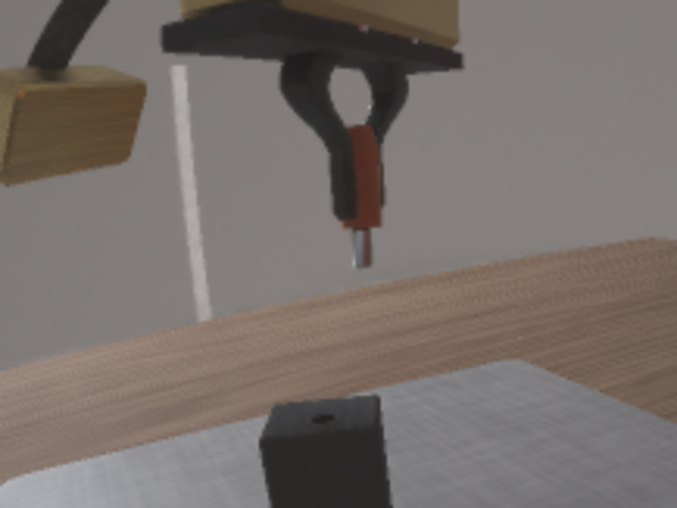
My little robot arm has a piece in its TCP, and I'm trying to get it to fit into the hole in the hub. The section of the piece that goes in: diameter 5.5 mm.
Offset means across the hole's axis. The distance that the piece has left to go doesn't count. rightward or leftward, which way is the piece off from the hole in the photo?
rightward
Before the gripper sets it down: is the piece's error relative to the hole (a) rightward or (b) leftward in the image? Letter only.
a
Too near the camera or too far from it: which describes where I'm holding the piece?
Too far from it.
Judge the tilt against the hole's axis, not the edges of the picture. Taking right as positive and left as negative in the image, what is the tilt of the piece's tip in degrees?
-2°
